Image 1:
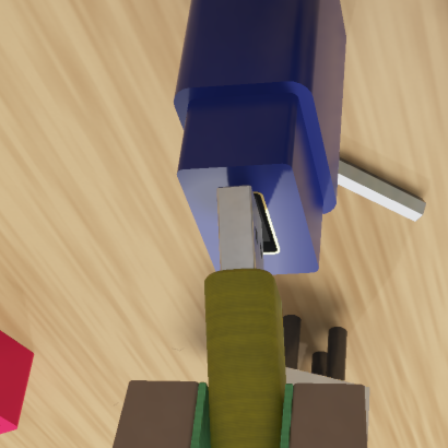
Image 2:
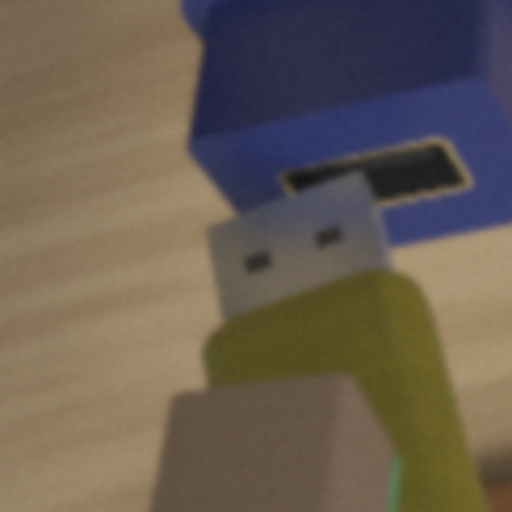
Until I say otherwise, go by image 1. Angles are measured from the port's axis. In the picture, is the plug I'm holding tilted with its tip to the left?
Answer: Yes

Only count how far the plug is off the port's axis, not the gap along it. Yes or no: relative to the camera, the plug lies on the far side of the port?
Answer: No

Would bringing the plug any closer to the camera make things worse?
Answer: Yes

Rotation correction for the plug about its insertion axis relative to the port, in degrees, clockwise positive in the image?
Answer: -6

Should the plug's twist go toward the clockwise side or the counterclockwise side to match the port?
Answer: counterclockwise

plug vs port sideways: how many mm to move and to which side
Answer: 1.9 mm, right

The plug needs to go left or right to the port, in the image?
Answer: Right

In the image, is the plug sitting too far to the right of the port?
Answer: No

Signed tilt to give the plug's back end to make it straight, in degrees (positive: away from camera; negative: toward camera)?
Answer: -16°
